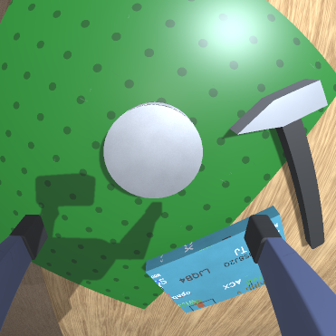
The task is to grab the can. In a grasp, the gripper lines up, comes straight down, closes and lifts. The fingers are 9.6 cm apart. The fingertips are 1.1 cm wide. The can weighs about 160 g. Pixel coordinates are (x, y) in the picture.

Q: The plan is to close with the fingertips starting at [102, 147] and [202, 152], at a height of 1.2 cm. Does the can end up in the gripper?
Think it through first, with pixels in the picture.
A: Way in: clear.
The fingers overlap it by 2.3 cm from their tips.
Width at the pads: 8.4 cm
Once gripped, the pads press on it head-on.
Weight: about 160 g
Center of mass: [153, 149], 0.1 cm horizontally from the middle of where it's gripped
The pads can hold that.
Answer: Yes.
